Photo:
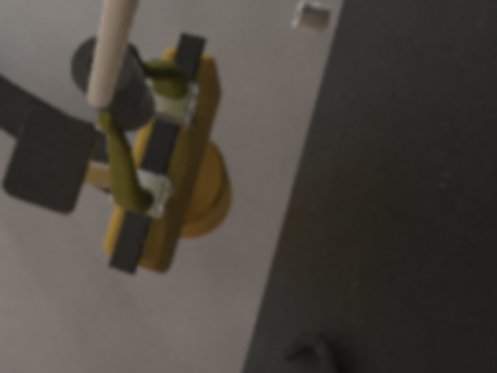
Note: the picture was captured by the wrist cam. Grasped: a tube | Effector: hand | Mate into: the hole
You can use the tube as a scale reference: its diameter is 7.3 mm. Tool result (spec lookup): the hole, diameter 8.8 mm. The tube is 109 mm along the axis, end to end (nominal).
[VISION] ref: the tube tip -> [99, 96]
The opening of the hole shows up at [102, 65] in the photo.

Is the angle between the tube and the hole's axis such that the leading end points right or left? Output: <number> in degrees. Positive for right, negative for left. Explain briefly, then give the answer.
Leading end at [99, 96]
50 mm back along its center line: [115, 30]
If it were straight, that would be at [55, 38]
The difference has a component of 57.6 px right
At about 4.14 px/mm, that's 57.6 / 4.14 = 13.9 mm
Its rear end leans asin(13.9 / 50) = 16° that way, so its leading end points left
Final answer: -16

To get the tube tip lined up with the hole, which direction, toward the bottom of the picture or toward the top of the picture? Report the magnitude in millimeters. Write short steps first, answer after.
Leading end at [99, 96], hole at [102, 65]
Gap along the axis ≈ 10.2 mm
Pushed straight in, it lands at [106, 105]
Its miss has a component of 40.6 px toward the bottom of the picture
Scale that way ≈ 3.03 px/mm
Offset = 40.6 / 3.03 = 13.4 mm
Final answer: 13.4 mm up
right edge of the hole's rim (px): [115, 64]
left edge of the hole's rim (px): [88, 66]
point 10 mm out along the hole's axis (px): [95, 55]
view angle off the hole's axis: 22°
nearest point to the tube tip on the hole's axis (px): [95, 54]
